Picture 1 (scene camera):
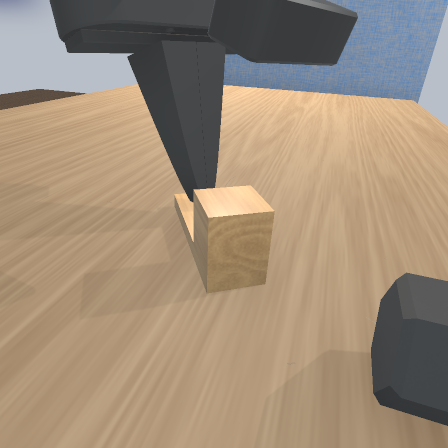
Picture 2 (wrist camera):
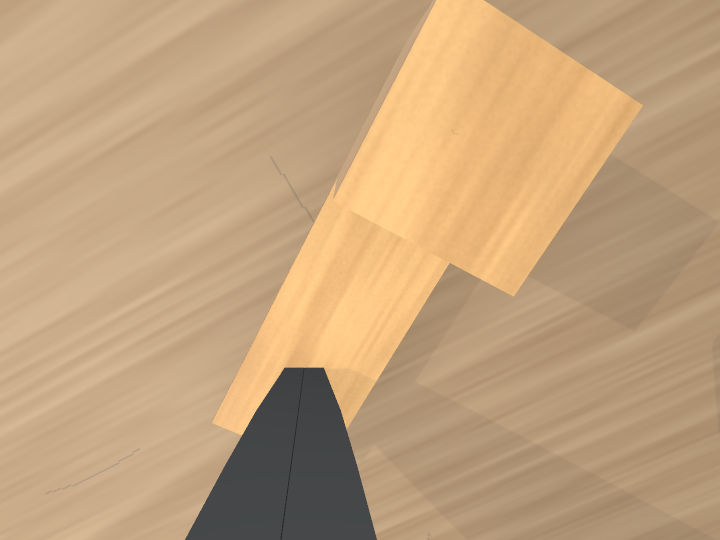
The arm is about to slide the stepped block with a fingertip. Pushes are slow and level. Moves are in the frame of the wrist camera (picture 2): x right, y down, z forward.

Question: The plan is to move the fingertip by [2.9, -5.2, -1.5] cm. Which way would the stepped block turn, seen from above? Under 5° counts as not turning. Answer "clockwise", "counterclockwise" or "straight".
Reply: straight

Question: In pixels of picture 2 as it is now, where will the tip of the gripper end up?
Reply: [429, 167]

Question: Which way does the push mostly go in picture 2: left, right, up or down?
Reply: up

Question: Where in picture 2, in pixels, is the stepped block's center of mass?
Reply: [399, 224]
